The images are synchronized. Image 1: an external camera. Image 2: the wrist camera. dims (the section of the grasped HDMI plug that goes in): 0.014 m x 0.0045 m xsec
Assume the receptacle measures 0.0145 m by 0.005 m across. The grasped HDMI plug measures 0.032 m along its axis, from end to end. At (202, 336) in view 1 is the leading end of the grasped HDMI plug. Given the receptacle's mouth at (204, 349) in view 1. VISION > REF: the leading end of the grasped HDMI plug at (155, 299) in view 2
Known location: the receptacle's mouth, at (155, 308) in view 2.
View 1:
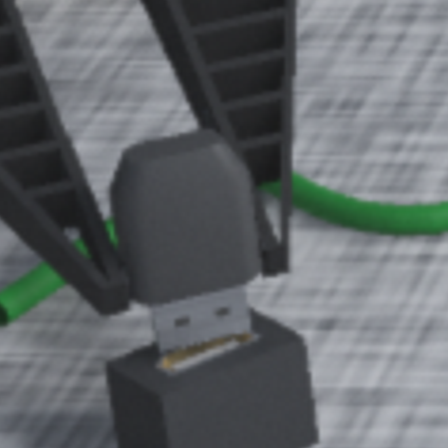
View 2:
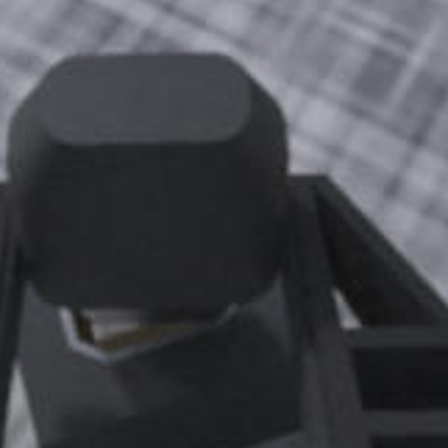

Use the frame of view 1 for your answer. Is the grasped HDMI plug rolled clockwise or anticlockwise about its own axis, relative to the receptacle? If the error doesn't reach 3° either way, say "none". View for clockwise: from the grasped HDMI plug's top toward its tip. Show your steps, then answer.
Across its tip, its midline runs from (156, 347) to (247, 325)
Matched to the receptacle, that would run from (162, 352) to (241, 320)
So it's rolled about 17° clockwise
Answer: Clockwise

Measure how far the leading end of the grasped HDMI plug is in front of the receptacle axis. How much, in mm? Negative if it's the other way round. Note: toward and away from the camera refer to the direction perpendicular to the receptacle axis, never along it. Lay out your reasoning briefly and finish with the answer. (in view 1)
View 1: tip at (202, 336), receptacle at (204, 349)
View 2: tip at (155, 299), receptacle at (155, 308)
Let g be the gap along the axis, d the offset away from view 1's camera, and s the offset to the right in view 1
s ≈ -0.1 mm
In view 1 it looks 2.0 mm out along the axis: 0.89 g + 0.45 d = 2.0
In view 2 it looks 0.7 mm out along the axis: 0.4 g - 0.89 d + 0.22 s = 0.7
Solving: g = 2.2 mm, d = 0.2 mm
Answer: -0.2

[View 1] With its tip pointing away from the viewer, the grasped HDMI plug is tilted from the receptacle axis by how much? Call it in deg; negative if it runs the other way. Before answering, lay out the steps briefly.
Tip at (202, 336)
30 mm back along its center line: (173, 155)
If it were straight, that would be at (173, 155)
The difference has a component of 0.0 px toward the viewer
At about 2.77 px/mm, that's 0.0 / 2.77 = 0.0 mm
Its top leans asin(0.0 / 30) = 0° that way
Answer: 0
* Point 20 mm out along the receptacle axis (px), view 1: (186, 230)
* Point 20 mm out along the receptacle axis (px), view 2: (149, 194)
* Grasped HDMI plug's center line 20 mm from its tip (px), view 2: (149, 182)
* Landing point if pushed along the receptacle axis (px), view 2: (156, 310)
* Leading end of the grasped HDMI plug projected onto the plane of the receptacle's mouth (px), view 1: (204, 349)
